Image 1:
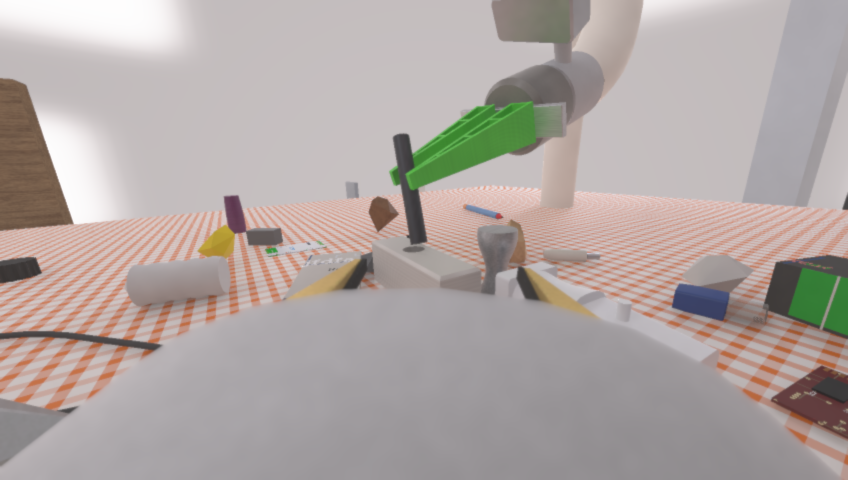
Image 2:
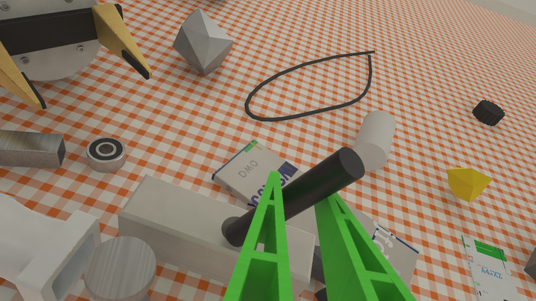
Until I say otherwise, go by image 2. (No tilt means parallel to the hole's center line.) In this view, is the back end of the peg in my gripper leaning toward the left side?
No
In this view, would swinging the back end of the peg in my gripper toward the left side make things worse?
No
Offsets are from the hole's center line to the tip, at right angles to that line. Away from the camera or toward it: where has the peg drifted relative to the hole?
Toward it
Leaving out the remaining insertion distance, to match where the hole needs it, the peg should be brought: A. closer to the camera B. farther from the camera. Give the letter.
B
